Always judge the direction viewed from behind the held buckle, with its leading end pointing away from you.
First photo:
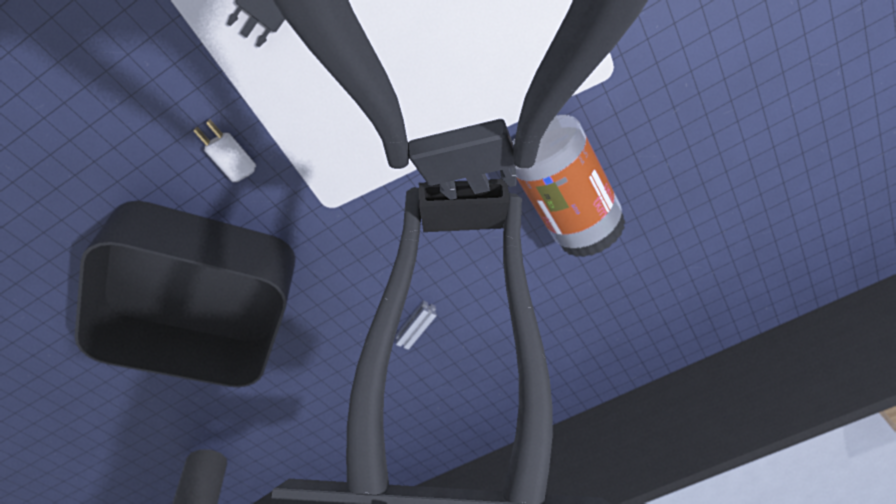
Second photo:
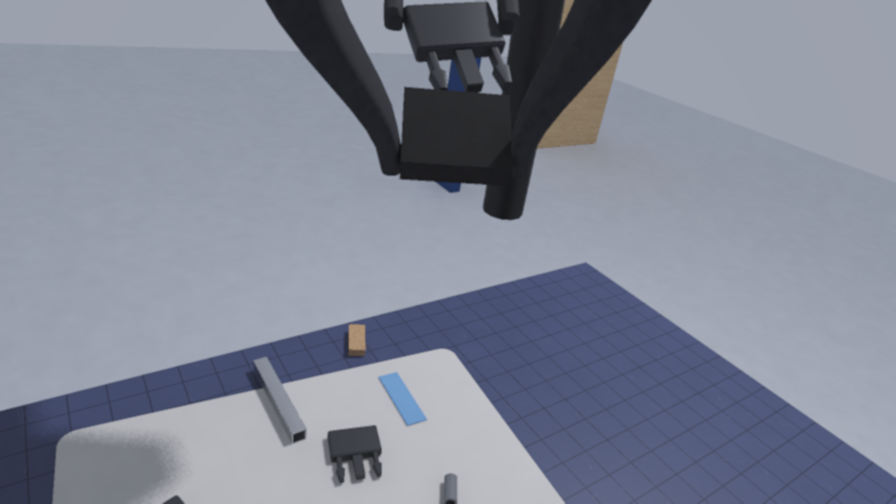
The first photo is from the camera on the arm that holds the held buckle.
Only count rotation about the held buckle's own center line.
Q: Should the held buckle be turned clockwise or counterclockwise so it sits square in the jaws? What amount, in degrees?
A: 6° clockwise
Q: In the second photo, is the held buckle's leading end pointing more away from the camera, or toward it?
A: Toward
